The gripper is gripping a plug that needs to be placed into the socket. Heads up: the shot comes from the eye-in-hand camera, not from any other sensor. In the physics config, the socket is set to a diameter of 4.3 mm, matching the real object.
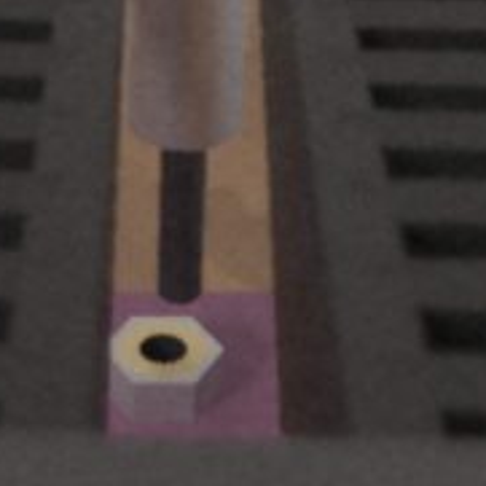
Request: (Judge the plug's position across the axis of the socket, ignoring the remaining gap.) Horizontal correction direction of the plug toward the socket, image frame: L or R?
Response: L

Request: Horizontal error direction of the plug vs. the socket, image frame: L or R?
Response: R

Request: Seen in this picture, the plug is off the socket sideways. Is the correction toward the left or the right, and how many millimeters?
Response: Toward the left, 1.3 mm

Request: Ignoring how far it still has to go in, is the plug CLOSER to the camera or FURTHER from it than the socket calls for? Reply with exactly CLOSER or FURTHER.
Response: FURTHER
